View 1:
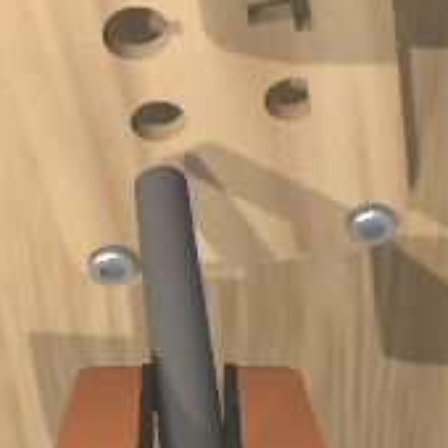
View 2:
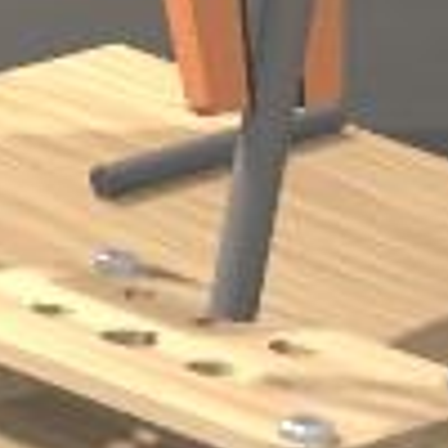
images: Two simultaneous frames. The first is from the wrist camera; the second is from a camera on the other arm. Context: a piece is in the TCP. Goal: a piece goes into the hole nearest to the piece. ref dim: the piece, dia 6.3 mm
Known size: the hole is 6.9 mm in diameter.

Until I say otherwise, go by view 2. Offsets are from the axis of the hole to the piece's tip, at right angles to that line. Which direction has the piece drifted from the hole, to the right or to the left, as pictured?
It has drifted to the right.

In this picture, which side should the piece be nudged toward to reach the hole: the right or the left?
It should be nudged toward the left.

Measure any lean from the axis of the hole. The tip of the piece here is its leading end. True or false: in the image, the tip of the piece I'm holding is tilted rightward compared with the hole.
False

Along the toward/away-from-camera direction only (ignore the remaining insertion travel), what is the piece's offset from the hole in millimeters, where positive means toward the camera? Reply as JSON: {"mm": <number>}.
{"mm": 2.0}
